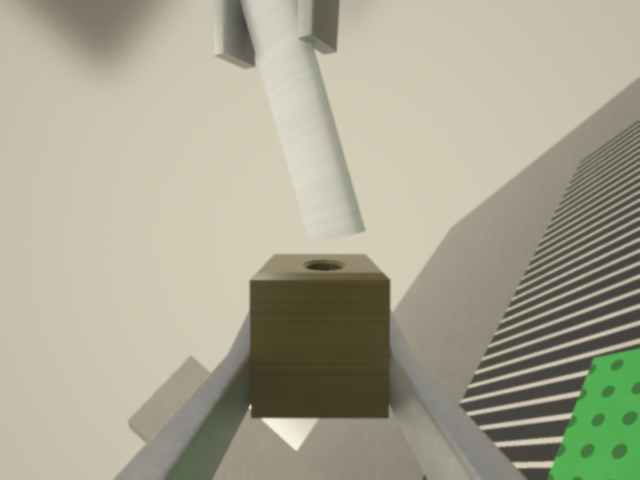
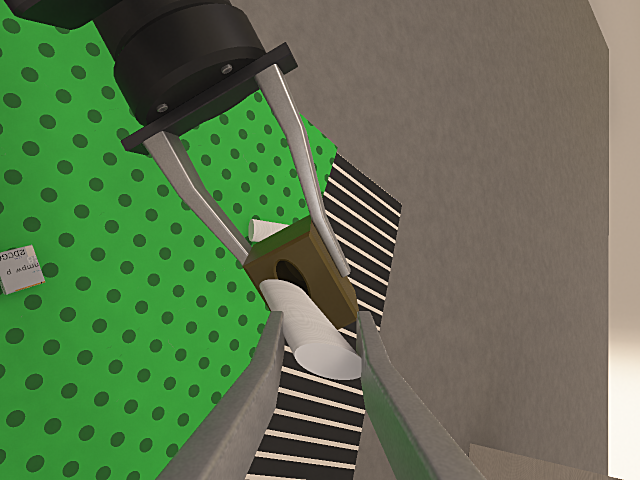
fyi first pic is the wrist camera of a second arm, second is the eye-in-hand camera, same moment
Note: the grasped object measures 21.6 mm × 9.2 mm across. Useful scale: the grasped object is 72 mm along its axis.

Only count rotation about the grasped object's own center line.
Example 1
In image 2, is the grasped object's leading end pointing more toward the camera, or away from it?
away
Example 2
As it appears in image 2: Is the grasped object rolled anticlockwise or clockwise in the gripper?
clockwise
